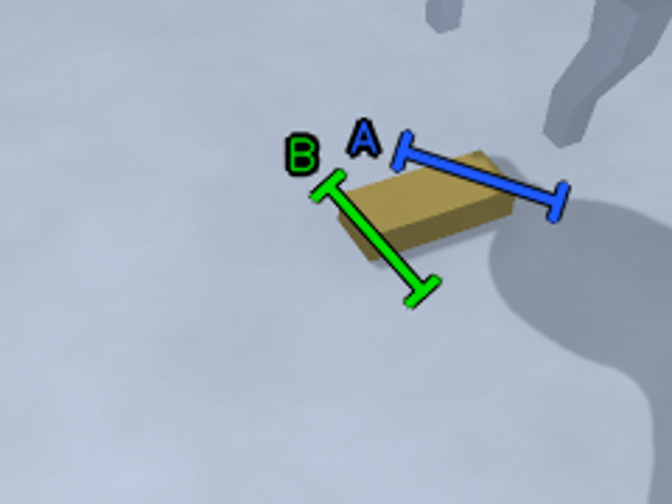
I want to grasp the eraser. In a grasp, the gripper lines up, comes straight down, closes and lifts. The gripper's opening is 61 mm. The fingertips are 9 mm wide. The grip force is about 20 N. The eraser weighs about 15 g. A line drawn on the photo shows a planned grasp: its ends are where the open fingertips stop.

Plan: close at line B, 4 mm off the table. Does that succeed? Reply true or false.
true
